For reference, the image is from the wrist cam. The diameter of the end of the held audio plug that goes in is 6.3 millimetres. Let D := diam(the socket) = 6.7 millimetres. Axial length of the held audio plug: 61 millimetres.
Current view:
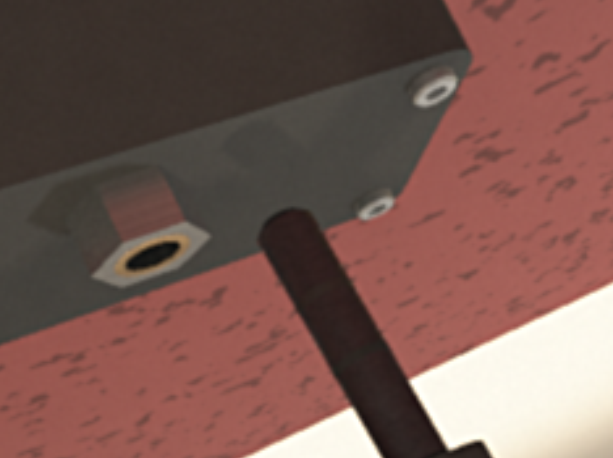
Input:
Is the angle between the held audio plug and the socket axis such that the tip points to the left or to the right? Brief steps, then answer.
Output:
Tip at (280, 220)
20 mm back along its center line: (377, 387)
If it were straight, that would be at (367, 396)
The difference has a component of 11.0 px to the right
At about 10.0 px/mm, that's 11.0 / 10.0 = 1.1 mm
Its tail end leans asin(1.1 / 20) = 3° that way, so its tip points to the left
=> left
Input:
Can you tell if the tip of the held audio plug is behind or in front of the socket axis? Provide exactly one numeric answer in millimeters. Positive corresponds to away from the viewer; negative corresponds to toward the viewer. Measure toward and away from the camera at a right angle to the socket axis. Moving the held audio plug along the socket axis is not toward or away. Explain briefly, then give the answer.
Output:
Tip at (280, 220), socket at (152, 255)
Gap along the axis ≈ 6.3 mm
Pushed straight in, it lands at (253, 166)
Its miss has a component of 39.1 px toward the viewer
Scale that way ≈ 3.62 px/mm
Offset = 39.1 / 3.62 = 10.8 mm
=> -10.8
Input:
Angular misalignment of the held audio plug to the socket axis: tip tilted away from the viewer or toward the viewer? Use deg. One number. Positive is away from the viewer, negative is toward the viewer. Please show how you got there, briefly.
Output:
If it were straight, the held audio plug would be seen about 71° from end-on
It's seen about 66° from end-on
Its tail end leans 71 - 66 = 5° toward the viewer, so its tip points away from the viewer
=> 5
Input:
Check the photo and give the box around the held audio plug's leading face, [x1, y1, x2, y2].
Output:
[261, 207, 300, 234]
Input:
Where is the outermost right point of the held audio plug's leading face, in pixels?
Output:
(299, 210)
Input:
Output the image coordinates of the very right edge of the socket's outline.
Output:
(180, 243)
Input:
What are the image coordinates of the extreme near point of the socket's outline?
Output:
(146, 246)
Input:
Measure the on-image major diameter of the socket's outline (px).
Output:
61 px
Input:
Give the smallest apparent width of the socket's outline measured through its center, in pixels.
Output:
22 px
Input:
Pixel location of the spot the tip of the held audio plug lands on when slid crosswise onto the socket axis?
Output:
(177, 306)
